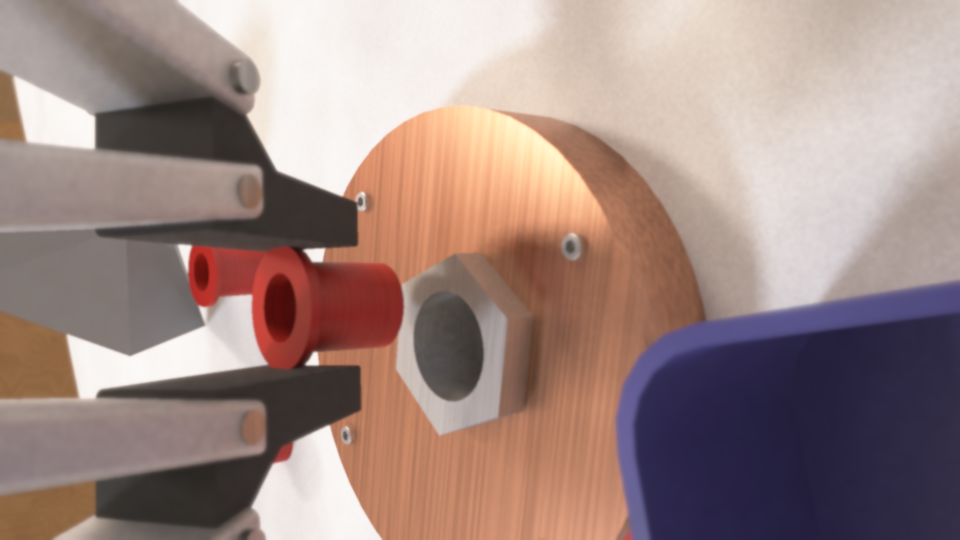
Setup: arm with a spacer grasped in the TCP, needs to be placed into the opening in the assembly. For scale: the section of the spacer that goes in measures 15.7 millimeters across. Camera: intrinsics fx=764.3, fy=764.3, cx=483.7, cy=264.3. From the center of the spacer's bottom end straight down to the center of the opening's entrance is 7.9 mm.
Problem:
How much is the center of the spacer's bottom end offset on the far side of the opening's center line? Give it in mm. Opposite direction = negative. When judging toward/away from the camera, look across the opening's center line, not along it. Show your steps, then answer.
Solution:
Leading end at [379, 305], opening at [446, 346]
Gap along the axis ≈ 7.9 mm
Pushed straight in, it lands at [413, 301]
Its miss has a component of 28.1 px away from the camera
Scale that way ≈ 3.28 px/mm
Offset = 28.1 / 3.28 = 8.6 mm
Answer: 8.6

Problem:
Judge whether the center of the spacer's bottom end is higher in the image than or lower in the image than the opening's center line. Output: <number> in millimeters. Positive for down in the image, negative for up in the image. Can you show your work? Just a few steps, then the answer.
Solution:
Leading end at [379, 305], opening at [446, 346]
Gap along the axis ≈ 7.9 mm
Pushed straight in, it lands at [413, 301]
Its miss has a component of 47.8 px up in the image
Scale that way ≈ 5.35 px/mm
Offset = 47.8 / 5.35 = 8.9 mm
Answer: -8.9

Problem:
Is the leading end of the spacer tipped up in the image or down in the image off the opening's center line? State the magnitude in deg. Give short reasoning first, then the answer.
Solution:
Leading end at [379, 305]
10 mm back along its center line: [331, 306]
If it were straight, that would be at [331, 309]
The difference has a component of 3.0 px up in the image
At about 5.68 px/mm, that's 3.0 / 5.68 = 0.5 mm
Its tail end leans asin(0.5 / 10) = 3° that way, so its leading end points down in the image
Answer: 3° down
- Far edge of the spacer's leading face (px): [356, 308]
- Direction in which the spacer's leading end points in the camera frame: [0.74, 0.01, 0.67]
